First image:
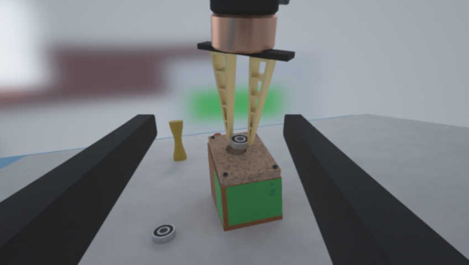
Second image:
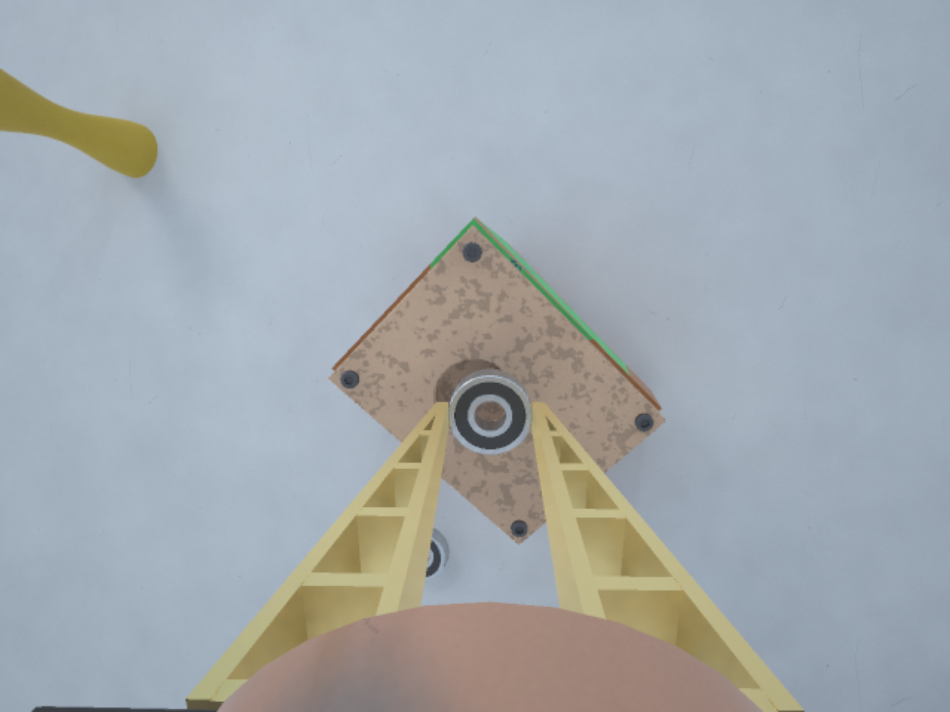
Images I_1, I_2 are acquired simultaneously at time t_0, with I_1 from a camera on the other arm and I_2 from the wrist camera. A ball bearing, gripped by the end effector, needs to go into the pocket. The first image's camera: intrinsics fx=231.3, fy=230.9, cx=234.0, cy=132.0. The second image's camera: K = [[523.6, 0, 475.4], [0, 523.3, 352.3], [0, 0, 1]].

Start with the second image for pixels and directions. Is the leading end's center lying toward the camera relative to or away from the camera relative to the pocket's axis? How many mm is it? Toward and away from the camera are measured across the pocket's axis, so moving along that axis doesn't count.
Toward, 0.5 mm

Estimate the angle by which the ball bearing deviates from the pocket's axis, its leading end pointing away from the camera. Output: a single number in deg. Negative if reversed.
2
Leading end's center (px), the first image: (240, 144)
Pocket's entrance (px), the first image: (236, 149)
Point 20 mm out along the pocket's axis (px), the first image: (236, 135)
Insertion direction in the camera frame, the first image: [-0.02, 0.87, 0.50]
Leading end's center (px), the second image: (490, 407)
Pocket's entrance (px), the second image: (474, 398)
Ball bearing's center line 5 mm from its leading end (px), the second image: (490, 412)
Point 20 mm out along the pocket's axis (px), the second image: (472, 422)
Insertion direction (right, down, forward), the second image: [0.03, -0.28, 0.96]
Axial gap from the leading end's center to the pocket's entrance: 9.1 mm
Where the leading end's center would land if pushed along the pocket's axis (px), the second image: (490, 397)
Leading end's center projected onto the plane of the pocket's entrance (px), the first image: (239, 150)
